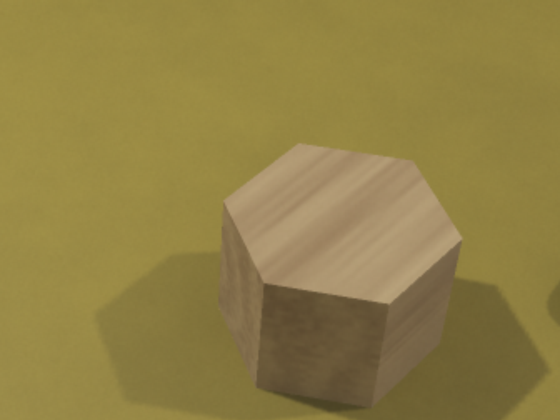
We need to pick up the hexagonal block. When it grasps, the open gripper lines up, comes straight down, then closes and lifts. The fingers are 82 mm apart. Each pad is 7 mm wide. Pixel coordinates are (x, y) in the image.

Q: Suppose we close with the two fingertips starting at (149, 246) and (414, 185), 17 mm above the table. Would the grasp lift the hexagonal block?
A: No
